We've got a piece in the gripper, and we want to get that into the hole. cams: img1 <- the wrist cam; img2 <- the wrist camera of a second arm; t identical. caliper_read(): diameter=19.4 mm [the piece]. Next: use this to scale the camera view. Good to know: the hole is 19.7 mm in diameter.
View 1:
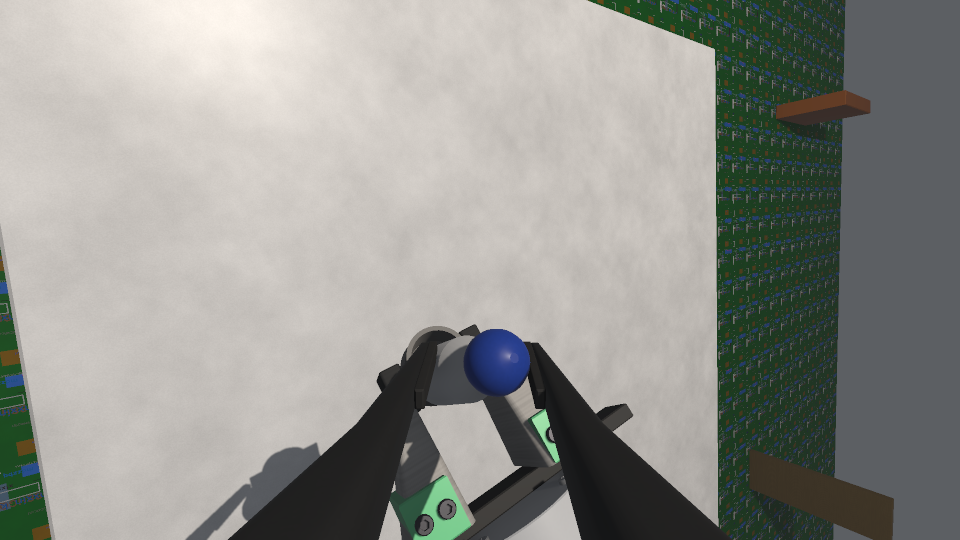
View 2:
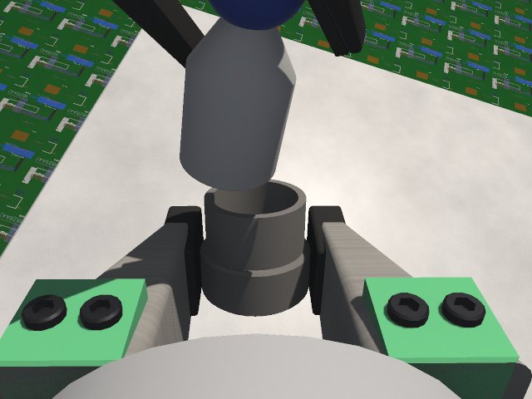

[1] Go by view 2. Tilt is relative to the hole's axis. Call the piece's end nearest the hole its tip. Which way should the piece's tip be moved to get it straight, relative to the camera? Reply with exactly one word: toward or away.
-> toward
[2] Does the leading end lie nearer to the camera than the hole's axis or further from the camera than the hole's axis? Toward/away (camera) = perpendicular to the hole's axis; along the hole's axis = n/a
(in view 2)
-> Nearer
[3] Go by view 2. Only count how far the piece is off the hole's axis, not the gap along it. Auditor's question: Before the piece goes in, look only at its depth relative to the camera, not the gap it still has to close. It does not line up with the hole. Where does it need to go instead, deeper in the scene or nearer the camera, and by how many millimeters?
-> Deeper in the scene, 8.6 mm
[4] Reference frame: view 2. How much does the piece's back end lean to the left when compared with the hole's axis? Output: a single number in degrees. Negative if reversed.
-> -9
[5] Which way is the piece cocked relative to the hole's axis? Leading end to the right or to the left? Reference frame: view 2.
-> Left
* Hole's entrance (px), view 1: (438, 355)
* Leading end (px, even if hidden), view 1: (441, 374)
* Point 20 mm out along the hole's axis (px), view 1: (446, 336)
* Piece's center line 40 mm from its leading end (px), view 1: (503, 360)
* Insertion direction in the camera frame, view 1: [-0.20, 0.48, 0.85]
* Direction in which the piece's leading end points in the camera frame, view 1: [-0.47, 0.29, 0.83]
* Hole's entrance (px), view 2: (255, 196)
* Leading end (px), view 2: (228, 161)
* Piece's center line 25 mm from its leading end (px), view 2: (246, 41)
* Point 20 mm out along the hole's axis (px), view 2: (254, 108)
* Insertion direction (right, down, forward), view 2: [0.00, 0.92, 0.40]
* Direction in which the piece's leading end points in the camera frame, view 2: [-0.17, 0.76, 0.63]
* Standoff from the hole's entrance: 11.2 mm
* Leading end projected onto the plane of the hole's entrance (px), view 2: (229, 212)
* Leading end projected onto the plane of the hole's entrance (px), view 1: (437, 383)
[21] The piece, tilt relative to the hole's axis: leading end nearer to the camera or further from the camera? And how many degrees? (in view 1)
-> Further, 3 degrees
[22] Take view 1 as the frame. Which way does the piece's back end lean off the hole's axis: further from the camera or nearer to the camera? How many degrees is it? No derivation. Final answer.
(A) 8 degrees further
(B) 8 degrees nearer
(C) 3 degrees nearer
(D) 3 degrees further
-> C
